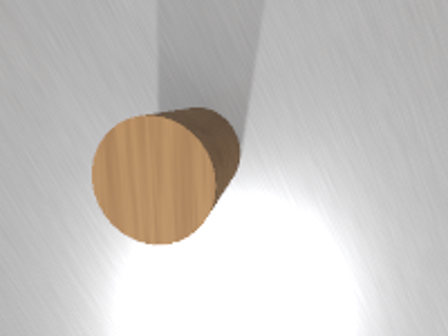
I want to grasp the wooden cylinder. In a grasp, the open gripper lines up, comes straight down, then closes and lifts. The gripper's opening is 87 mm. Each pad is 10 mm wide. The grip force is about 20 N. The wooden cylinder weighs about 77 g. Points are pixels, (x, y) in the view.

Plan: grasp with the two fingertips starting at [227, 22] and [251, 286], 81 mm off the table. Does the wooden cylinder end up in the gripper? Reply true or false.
false
